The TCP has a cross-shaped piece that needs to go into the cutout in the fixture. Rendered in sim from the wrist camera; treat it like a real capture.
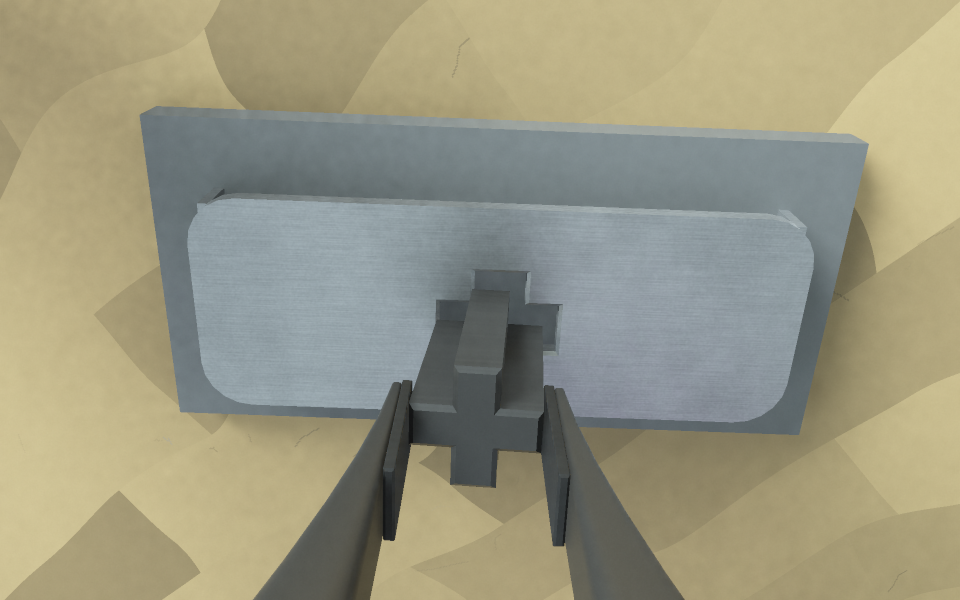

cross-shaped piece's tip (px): [488, 338]
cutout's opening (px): [498, 328]
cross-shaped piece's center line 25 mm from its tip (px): [483, 374]
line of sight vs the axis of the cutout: 26.4 degrees
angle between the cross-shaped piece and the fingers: 3.6 degrees
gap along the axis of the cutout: 0.0027 m
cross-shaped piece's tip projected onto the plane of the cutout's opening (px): [488, 334]
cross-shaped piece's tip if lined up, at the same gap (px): [498, 332]

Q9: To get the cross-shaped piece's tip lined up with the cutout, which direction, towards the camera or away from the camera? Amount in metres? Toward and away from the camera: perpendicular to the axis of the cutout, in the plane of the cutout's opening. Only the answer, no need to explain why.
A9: 0.0019 m towards

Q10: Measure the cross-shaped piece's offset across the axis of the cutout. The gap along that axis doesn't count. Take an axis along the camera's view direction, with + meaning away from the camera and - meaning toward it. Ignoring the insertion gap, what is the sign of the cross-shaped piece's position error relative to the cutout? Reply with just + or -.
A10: +

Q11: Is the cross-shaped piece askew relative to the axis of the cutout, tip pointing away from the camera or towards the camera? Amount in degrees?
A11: 5.4 degrees away

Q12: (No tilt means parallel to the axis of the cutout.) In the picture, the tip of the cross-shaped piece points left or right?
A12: right

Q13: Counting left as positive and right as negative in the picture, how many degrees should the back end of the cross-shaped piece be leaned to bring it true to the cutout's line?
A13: -3.2°

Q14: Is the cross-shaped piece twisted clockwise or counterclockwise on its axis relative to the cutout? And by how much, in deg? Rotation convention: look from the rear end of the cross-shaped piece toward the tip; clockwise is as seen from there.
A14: 0.1 degrees counterclockwise
